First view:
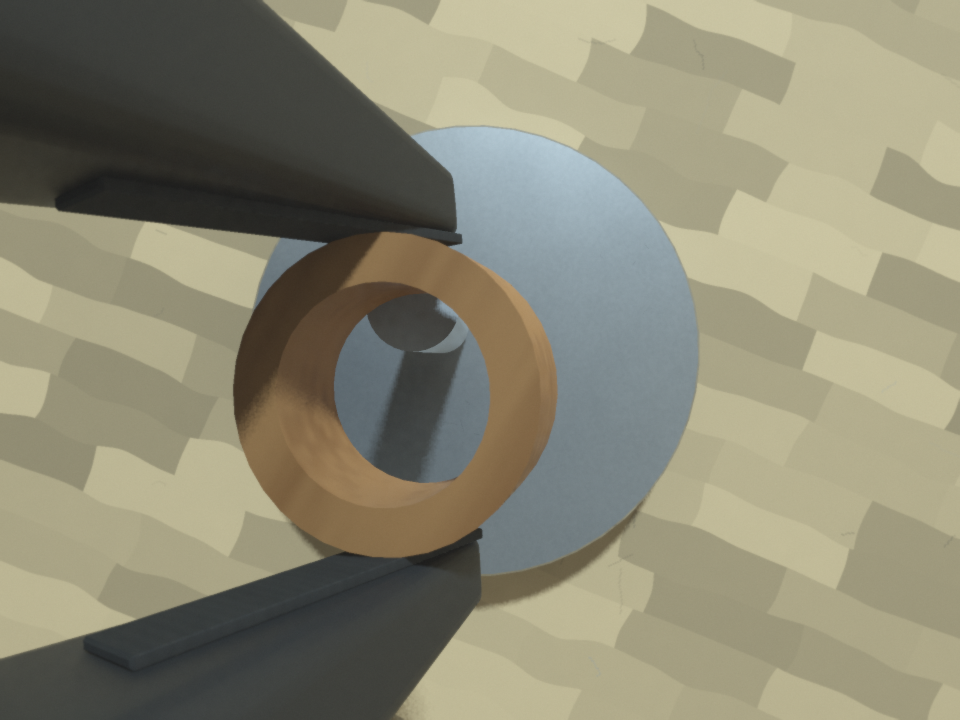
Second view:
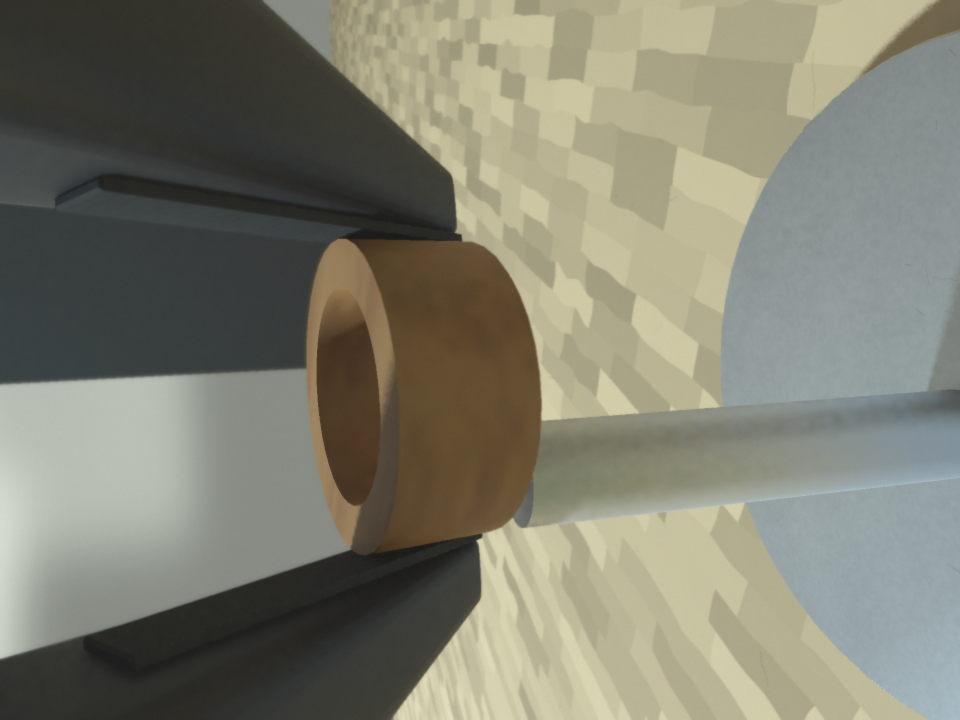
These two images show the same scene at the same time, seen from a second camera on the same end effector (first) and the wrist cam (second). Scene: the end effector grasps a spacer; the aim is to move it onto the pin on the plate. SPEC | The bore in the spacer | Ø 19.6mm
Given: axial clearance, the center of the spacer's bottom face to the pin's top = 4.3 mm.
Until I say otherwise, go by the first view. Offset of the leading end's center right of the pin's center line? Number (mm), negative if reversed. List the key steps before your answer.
Leading end at x=422, y=388, pin at x=412, y=304
Gap along the axis ≈ 4.3 mm
Pushed straight on, it lands at x=425, y=386
Its miss has a component of 12.6 px right
Scale that way ≈ 9.15 px/mm
Offset = 12.6 / 9.15 = 1.4 mm
Final answer: 1.4
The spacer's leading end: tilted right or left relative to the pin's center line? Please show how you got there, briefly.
Leading end at x=422, y=388
10 mm back along its center line: x=388, y=393
If it were straight, that would be at x=412, y=393
The difference has a component of 24.4 px left
At about 11.2 px/mm, that's 24.4 / 11.2 = 2.2 mm
Its back end leans asin(2.2 / 10) = 13° that way, so its leading end points right
Final answer: right
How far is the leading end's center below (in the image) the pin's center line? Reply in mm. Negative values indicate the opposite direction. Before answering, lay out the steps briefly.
Leading end at x=422, y=388, pin at x=412, y=304
Gap along the axis ≈ 4.3 mm
Pushed straight on, it lands at x=425, y=386
Its miss has a component of 81.7 px down in the image
Scale that way ≈ 9.15 px/mm
Offset = 81.7 / 9.15 = 8.9 mm
Final answer: 8.9
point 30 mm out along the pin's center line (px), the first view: x=369, y=272
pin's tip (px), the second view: x=516, y=475
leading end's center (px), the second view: x=467, y=386
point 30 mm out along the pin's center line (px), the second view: x=190, y=506
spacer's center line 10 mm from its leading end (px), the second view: x=369, y=394
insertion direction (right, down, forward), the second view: [0.97, -0.05, 0.25]
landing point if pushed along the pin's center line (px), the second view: x=509, y=383
